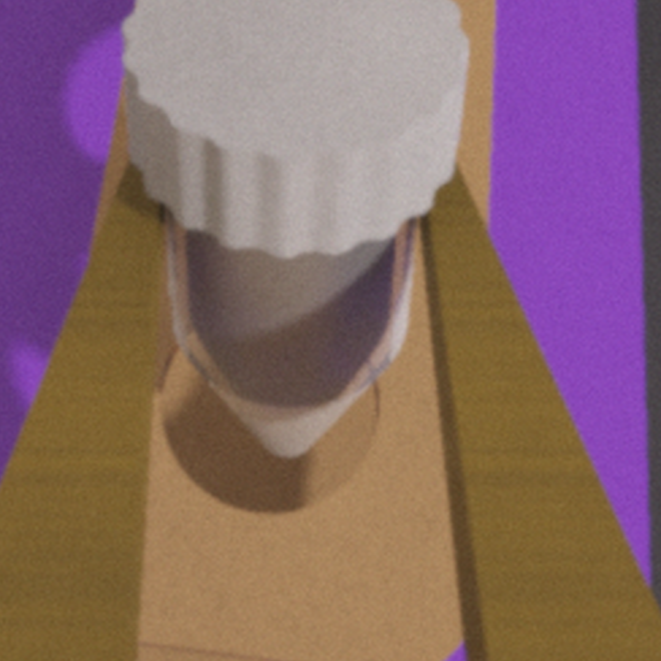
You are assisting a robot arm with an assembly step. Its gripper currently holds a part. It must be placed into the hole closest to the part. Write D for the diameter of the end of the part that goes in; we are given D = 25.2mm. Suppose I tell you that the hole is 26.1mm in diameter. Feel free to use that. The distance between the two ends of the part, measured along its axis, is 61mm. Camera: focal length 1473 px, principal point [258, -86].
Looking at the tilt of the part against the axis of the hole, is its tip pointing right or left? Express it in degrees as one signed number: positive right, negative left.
1
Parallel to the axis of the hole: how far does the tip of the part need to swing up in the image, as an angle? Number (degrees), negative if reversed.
21
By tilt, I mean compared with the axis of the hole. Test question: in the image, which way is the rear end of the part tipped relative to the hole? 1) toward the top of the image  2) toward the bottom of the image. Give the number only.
1
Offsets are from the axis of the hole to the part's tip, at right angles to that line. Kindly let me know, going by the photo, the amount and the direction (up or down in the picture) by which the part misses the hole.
Down, 4.6 mm
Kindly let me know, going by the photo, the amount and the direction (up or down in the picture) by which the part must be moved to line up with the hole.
Up, 4.6 mm
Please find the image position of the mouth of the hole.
[269, 397]
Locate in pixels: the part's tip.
[287, 432]
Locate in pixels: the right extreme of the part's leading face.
[314, 432]
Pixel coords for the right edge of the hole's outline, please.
[379, 398]
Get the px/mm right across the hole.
8.4
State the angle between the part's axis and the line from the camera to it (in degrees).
34
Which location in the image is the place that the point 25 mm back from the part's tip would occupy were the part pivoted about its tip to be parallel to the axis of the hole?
[294, 371]
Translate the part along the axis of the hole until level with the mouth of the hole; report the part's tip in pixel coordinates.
[286, 437]
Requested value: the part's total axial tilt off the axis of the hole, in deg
21
